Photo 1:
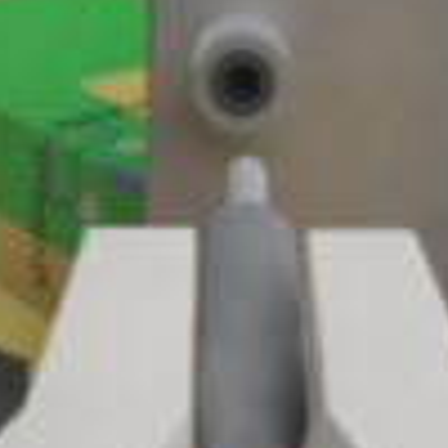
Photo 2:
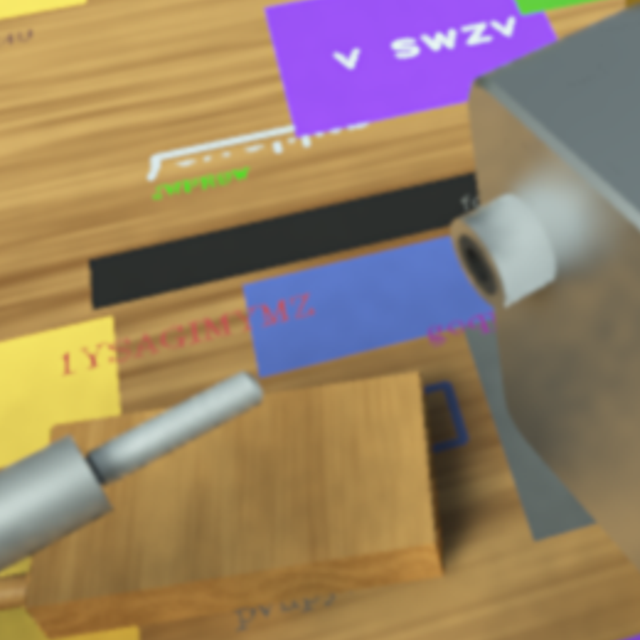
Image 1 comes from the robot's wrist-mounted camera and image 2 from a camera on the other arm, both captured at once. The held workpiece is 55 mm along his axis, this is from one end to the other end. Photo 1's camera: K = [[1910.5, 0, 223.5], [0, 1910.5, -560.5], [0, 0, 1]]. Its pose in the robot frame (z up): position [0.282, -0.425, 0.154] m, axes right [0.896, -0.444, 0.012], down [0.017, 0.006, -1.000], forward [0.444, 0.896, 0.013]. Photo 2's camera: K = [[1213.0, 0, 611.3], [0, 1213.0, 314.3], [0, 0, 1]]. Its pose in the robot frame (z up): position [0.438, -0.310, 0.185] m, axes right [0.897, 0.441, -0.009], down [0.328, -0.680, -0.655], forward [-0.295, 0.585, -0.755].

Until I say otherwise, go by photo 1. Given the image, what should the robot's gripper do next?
It's lined up and straight, so push it straight in.
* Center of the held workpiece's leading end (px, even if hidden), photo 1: (245, 175)
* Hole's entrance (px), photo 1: (241, 83)
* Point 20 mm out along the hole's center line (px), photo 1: (243, 146)
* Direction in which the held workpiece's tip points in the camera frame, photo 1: [0.01, 0.01, 1.00]
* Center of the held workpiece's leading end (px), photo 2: (256, 384)
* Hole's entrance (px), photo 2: (477, 265)
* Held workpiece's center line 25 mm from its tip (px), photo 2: (22, 509)
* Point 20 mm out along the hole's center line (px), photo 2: (322, 347)
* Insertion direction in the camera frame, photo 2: [0.79, -0.46, 0.39]
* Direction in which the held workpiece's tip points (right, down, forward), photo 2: [0.80, -0.46, 0.39]
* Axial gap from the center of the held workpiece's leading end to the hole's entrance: 27.9 mm
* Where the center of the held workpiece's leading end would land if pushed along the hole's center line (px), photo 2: (478, 266)
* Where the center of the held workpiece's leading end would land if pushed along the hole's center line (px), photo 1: (243, 84)
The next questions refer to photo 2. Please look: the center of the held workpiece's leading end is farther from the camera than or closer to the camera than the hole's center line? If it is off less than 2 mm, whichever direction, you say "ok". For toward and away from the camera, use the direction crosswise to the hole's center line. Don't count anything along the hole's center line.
ok
